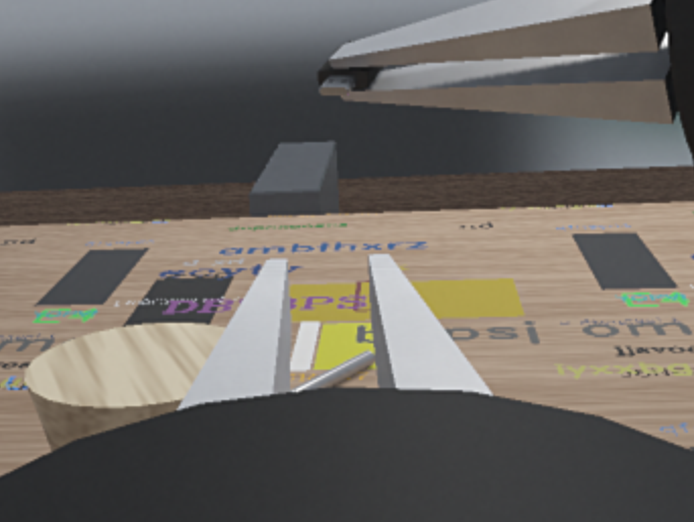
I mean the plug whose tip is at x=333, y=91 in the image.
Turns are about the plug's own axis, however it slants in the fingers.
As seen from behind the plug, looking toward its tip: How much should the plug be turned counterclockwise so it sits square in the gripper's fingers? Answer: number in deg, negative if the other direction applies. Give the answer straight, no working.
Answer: -8.6
